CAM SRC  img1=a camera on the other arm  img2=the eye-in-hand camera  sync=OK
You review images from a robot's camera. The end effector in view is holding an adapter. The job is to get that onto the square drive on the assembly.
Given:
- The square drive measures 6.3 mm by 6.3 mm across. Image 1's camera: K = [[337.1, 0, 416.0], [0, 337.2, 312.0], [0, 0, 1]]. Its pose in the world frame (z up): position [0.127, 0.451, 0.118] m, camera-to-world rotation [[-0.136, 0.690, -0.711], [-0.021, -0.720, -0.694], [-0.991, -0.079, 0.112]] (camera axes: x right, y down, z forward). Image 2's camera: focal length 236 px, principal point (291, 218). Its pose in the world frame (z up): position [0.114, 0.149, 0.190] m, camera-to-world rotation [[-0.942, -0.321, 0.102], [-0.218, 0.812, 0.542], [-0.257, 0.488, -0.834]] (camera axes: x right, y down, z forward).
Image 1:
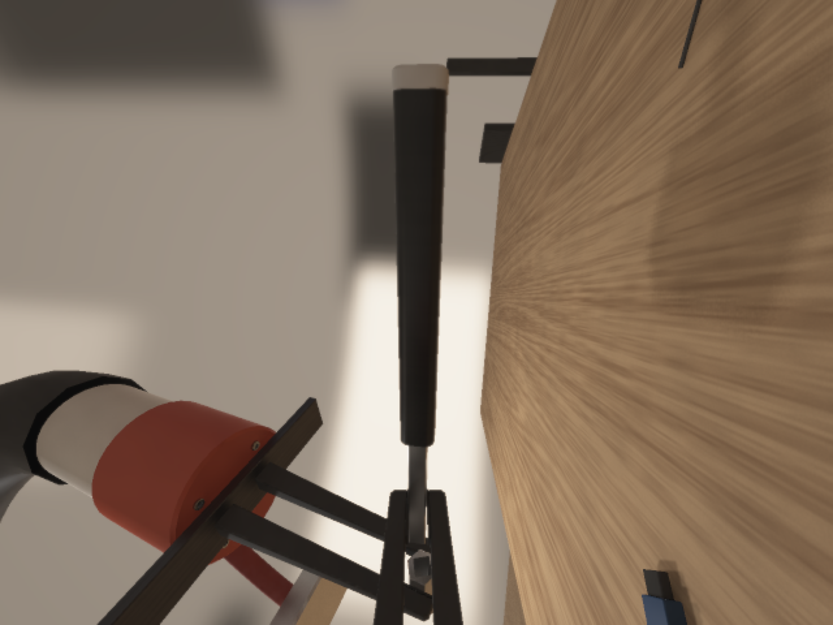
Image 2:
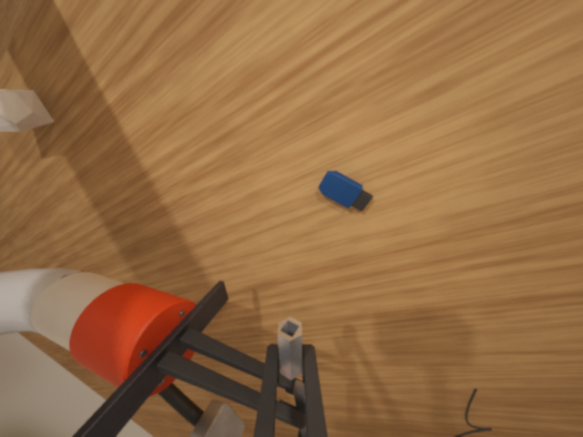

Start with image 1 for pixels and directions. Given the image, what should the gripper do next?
Swing the adapter's tail end 5° nearer to the camera, pivoting on its leading end. Roll it 15° anticlockwise, as seen from its tail end. Shift the adapter 2.1 mm to the left and 4.5 mm further from the camera. Then push it straight on.

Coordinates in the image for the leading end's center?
(422, 566)

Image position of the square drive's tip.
(417, 535)

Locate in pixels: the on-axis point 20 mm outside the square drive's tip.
(417, 565)

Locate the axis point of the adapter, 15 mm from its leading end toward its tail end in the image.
(422, 584)

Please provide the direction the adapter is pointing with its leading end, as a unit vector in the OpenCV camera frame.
[-0.01, -0.87, -0.49]

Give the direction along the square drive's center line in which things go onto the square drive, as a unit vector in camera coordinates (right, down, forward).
[0.00, -0.91, -0.41]

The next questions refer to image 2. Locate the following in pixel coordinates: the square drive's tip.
(299, 387)

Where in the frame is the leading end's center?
(291, 367)

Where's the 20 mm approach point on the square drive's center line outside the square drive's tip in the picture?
(296, 365)

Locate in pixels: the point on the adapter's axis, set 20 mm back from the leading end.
(290, 344)

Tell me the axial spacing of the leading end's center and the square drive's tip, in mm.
12.4

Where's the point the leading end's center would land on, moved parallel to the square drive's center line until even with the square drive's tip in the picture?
(293, 380)

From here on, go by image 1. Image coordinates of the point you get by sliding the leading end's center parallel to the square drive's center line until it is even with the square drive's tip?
(422, 547)

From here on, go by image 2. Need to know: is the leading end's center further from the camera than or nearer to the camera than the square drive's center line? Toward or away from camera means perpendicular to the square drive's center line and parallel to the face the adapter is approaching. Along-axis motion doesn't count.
Further

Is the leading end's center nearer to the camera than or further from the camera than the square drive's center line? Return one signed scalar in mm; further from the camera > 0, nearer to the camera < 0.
+4.1
